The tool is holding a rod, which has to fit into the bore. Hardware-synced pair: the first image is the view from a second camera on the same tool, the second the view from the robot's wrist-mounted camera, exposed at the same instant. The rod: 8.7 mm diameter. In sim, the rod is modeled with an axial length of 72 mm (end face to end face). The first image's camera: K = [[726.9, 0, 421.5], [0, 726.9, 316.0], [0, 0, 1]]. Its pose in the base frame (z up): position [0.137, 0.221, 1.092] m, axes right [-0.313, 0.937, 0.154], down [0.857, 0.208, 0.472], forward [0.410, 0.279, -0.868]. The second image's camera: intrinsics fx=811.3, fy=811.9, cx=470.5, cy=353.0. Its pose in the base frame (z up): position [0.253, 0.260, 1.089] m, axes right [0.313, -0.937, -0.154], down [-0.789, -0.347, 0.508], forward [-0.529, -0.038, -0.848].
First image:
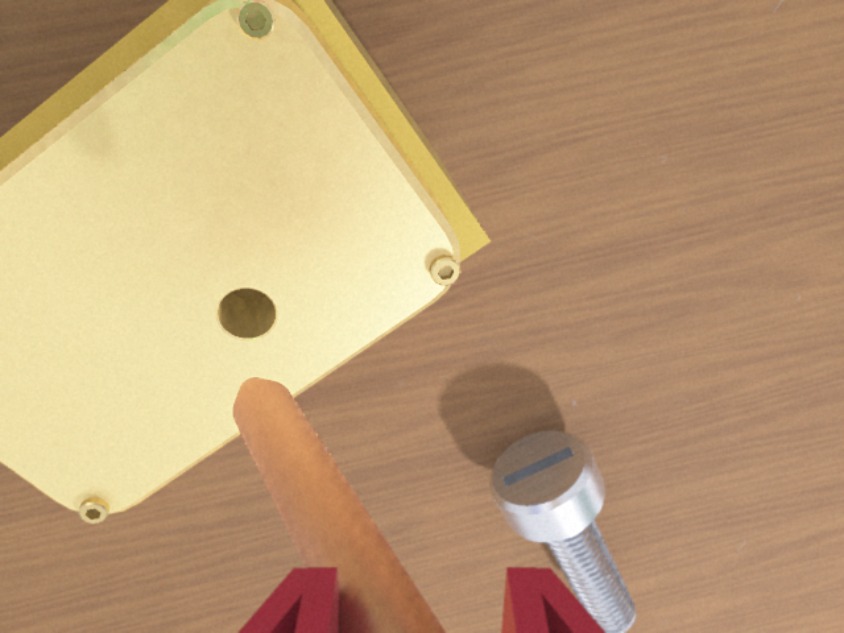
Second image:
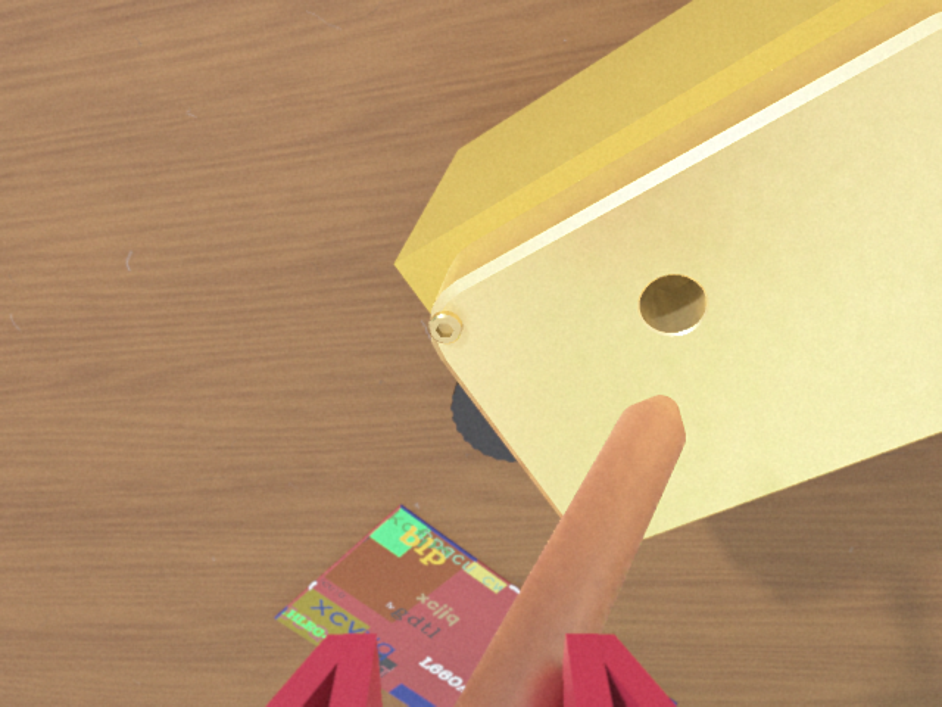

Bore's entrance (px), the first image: [246, 314]
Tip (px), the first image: [253, 390]
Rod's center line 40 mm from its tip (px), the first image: [354, 569]
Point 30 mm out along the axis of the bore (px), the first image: [235, 411]
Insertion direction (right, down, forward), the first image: [-0.15, -0.47, 0.87]
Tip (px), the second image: [663, 408]
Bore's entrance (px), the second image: [672, 305]
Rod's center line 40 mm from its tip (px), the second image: [545, 640]
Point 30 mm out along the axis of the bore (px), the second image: [686, 414]
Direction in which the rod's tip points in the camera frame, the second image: [0.45, -0.49, 0.74]
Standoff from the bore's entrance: 27.0 mm
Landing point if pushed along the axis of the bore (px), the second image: [655, 312]
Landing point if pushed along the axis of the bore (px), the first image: [260, 306]
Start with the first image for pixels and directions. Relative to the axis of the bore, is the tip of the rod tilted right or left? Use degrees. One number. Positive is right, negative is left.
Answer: -17.2
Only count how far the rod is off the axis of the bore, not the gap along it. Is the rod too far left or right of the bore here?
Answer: right
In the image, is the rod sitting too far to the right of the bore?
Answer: Yes
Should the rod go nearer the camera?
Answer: No
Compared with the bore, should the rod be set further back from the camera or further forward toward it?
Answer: Further back
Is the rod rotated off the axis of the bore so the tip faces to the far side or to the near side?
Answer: Far side
